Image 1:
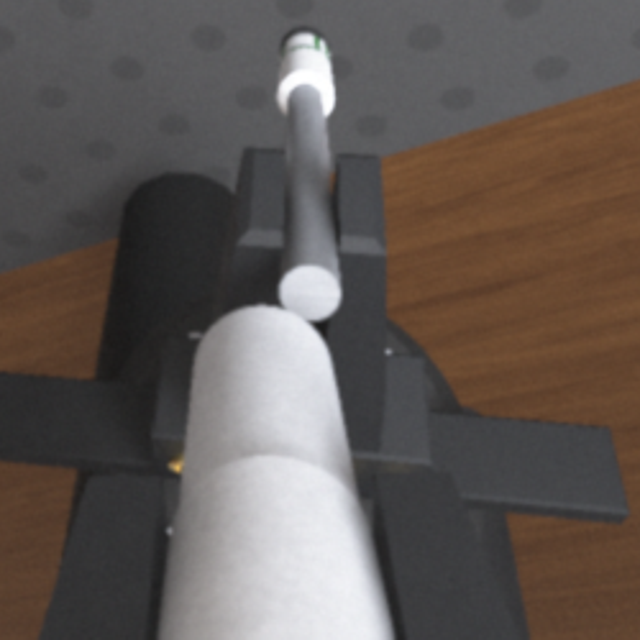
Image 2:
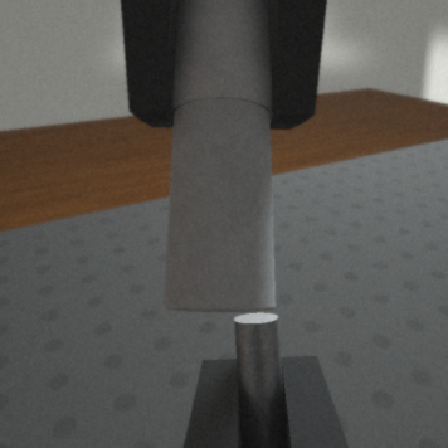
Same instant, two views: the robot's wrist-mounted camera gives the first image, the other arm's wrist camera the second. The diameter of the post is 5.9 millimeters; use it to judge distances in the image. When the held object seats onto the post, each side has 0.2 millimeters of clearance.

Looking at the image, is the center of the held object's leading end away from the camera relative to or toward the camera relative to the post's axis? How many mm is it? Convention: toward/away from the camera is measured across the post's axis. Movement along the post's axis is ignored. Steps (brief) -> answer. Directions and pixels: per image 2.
Image 2: leading end at (219, 308), post at (255, 318)
Image 1: leading end at (262, 372), post at (309, 293)
Let g be the gap along the axis, d the offset away from image 2's camera, and s the offset to the right in image 2
s ≈ -4.6 mm
In image 2 it looks 1.3 mm out along the axis: 0.98 g + 0.22 d + 0.01 s = 1.3
In image 1 it looks 7.3 mm out along the axis: 0.52 g - 0.85 d + 0.02 s = 7.3
Solving: g = 2.9 mm, d = -6.9 mm
Final answer: Toward, 6.9 mm
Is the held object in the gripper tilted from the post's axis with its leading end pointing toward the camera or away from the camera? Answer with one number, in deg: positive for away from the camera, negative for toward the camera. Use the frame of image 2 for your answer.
-8
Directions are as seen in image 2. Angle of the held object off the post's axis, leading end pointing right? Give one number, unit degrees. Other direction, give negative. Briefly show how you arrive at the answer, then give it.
Leading end at (219, 308)
30 mm back along its center line: (222, 83)
If it were straight, that would be at (207, 72)
The difference has a component of 13.8 px right
At about 7.12 px/mm, that's 13.8 / 7.12 = 1.9 mm
Its back end leans asin(1.9 / 30) = 4° that way, so its leading end points left
Final answer: -4
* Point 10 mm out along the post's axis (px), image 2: (250, 241)
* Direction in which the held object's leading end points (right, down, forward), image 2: [-0.01, 0.94, -0.35]
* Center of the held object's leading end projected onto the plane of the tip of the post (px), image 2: (220, 334)
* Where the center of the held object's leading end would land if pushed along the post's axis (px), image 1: (263, 353)
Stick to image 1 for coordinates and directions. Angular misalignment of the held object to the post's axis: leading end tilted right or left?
Left
